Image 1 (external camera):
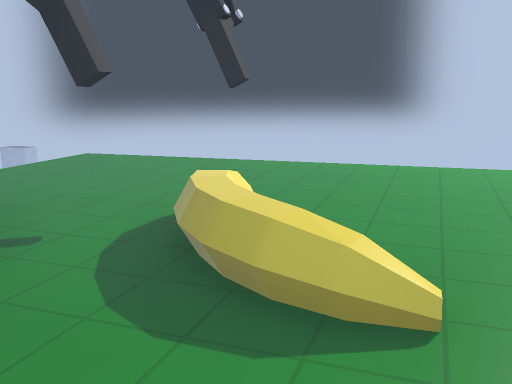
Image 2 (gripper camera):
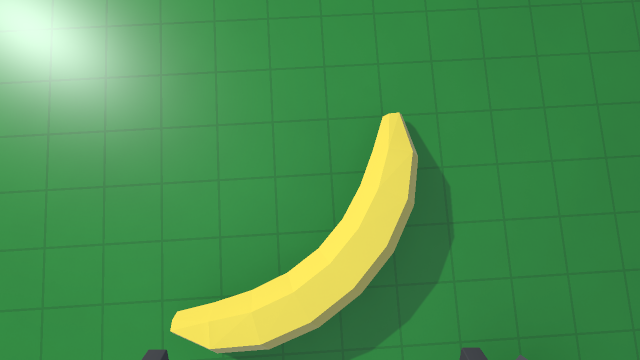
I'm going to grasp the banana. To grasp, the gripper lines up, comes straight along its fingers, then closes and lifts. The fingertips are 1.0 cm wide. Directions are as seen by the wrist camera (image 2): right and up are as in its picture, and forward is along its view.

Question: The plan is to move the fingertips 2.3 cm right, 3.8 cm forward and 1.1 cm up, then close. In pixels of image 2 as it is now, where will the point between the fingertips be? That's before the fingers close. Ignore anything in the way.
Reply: [369, 285]

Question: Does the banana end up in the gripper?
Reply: No.

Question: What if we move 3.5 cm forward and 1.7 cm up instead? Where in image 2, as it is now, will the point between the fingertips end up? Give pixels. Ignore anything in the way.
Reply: [316, 275]

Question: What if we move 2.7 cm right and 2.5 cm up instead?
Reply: [399, 281]

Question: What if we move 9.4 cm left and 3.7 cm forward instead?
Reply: [101, 312]

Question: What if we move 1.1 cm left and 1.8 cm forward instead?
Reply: [288, 332]
